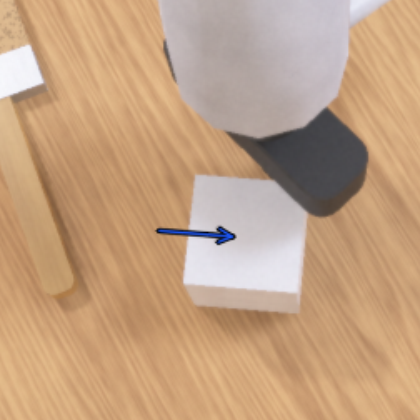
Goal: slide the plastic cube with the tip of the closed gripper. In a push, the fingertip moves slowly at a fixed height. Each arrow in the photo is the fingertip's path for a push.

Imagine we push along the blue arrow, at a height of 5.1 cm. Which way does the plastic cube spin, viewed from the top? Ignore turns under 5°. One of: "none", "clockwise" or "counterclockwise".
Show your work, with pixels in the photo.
The push goes from (158, 230) to (232, 236).
In the photo, it goes mostly right.
The center of mass is at (248, 246). Projected to the push's height, it's at (246, 237).
The push's line passes through the center of mass.
Pushing right, through the center of mass, slides it with almost no turn.
Answer: none
